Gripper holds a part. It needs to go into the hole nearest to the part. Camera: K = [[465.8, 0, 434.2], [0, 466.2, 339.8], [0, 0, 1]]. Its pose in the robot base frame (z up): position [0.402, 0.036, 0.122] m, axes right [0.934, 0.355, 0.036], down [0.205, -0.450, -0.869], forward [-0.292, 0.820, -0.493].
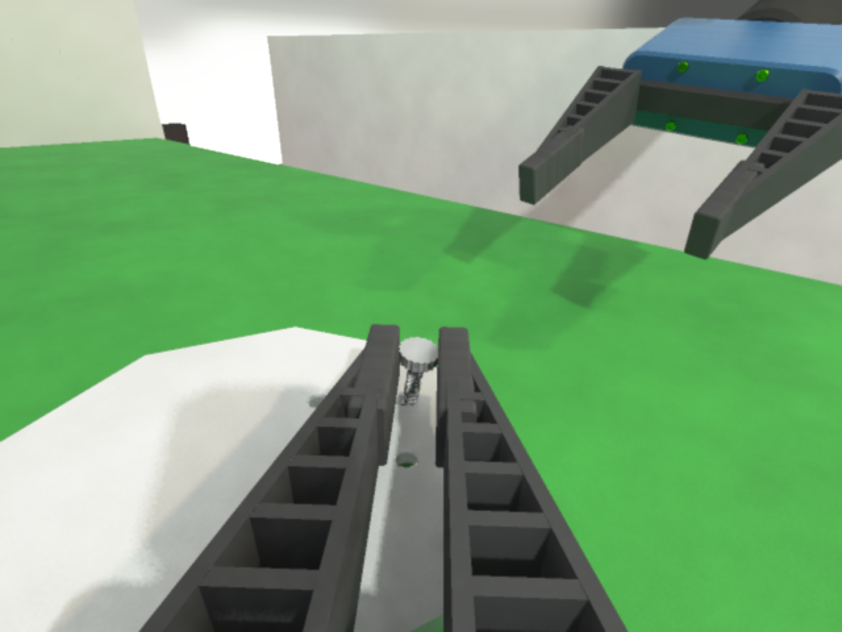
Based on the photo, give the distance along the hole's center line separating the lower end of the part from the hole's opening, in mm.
1 mm

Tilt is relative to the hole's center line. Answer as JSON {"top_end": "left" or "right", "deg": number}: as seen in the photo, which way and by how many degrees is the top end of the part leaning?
{"top_end": "right", "deg": 7.2}

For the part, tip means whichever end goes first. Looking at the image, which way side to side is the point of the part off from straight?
Left

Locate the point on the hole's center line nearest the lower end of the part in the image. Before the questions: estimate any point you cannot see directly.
[403, 396]

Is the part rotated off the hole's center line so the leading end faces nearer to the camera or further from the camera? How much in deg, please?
further, 8.1 degrees

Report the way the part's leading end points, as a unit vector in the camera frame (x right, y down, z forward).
[-0.17, 0.78, 0.60]

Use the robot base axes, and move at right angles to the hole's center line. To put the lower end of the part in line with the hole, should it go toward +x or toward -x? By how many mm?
-x, 3 mm

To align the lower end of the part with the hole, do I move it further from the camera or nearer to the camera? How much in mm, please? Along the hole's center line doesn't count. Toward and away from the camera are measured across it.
further, 2 mm

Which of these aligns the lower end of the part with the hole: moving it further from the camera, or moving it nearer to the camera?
further

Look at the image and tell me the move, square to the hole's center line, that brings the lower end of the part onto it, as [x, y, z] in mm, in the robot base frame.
[-2.7, 0.7, 0.0]

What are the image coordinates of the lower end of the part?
[409, 400]

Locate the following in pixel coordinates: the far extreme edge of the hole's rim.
[403, 393]

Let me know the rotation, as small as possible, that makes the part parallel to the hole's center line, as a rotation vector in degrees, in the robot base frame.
[-5, -10, 0]

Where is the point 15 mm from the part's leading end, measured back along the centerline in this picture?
[416, 364]

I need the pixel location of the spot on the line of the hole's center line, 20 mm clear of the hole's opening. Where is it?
[403, 343]

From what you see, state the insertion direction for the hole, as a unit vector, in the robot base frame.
[0.00, 0.00, -1.00]

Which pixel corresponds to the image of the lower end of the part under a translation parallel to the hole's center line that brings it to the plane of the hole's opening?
[409, 401]

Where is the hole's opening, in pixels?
[403, 398]
